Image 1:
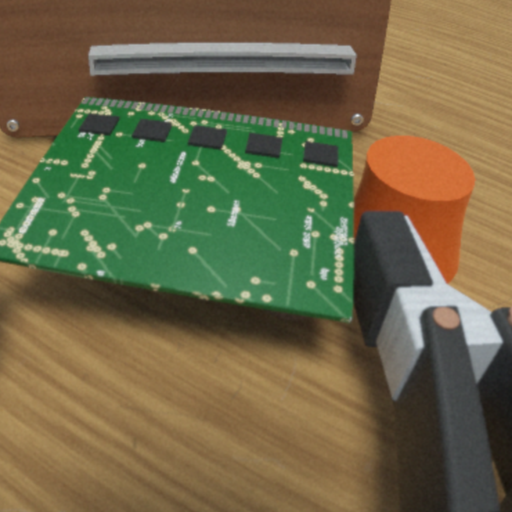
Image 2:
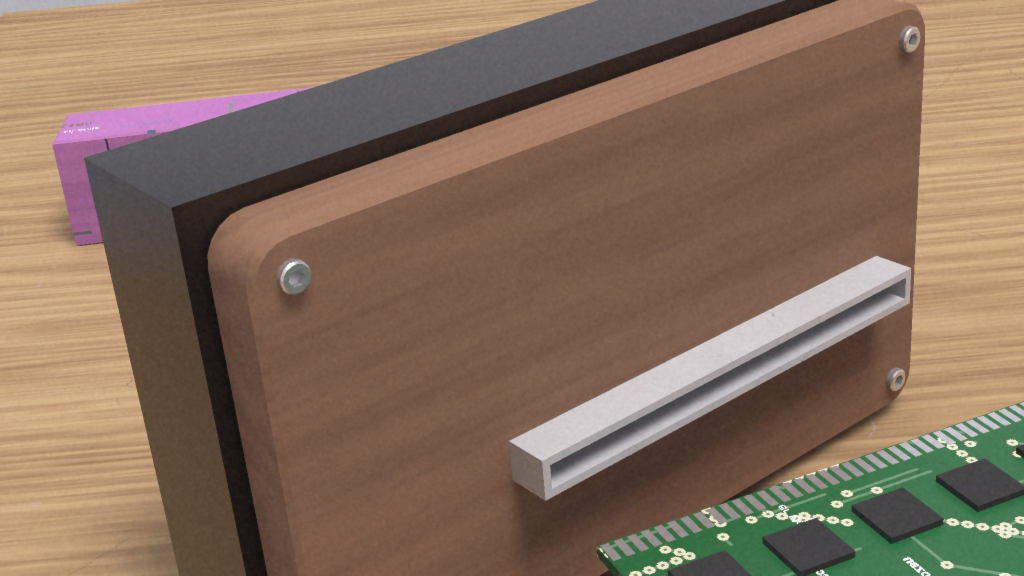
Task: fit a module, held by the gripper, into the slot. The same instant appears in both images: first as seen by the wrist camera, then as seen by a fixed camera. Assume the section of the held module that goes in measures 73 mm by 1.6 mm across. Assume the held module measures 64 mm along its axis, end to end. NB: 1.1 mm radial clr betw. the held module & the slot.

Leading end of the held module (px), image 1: (215, 113)
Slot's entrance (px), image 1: (224, 62)
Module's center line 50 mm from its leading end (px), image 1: (172, 237)
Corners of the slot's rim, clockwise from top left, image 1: (93, 59), (351, 58), (350, 70), (94, 71)
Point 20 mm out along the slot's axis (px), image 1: (230, 93)
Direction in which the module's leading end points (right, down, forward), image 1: [0.23, -0.68, 0.69]
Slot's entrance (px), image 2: (745, 373)
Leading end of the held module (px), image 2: (827, 471)
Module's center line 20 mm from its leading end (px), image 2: (923, 548)
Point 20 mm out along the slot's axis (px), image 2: (853, 423)
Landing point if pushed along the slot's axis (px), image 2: (727, 421)
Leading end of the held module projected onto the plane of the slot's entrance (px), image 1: (210, 82)
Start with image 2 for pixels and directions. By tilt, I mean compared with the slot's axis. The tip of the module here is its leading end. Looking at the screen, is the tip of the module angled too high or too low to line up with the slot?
Too high
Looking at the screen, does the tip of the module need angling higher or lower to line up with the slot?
Lower
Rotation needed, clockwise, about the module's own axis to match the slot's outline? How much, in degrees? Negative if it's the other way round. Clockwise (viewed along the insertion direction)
-1
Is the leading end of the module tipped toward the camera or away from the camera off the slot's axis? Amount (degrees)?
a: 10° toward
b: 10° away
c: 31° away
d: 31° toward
b
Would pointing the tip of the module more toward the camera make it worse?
No
